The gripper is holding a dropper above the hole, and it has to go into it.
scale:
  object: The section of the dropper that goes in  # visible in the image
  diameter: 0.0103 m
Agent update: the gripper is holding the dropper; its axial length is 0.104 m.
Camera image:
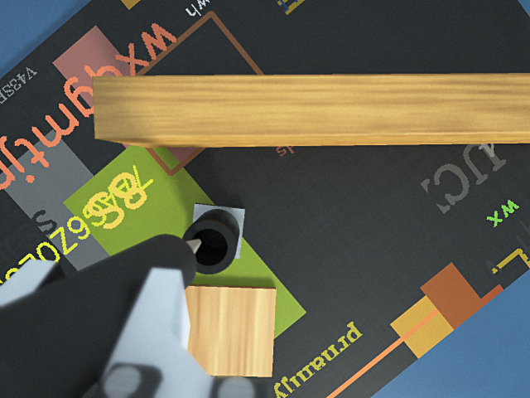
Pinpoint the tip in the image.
(198, 241)

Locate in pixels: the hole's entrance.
(208, 247)

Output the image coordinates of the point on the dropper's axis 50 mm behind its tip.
(145, 279)

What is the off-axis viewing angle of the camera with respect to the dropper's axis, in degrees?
18°

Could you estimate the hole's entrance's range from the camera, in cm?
15.0 cm

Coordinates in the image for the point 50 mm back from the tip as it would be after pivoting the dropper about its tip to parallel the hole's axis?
(170, 281)

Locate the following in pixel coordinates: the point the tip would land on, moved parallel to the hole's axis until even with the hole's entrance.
(198, 241)

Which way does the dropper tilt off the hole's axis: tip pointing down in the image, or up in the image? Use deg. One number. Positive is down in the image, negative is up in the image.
1

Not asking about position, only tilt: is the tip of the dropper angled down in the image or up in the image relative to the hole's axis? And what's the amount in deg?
Down, 1°

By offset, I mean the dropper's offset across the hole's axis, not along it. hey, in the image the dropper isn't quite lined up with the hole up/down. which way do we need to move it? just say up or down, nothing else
down

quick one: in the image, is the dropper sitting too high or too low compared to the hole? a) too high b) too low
a

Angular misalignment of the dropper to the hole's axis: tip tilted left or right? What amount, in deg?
Right, 7°

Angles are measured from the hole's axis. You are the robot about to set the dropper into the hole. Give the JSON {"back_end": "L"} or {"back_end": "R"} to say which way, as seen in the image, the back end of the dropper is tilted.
{"back_end": "L"}

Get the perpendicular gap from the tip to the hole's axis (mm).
4 mm
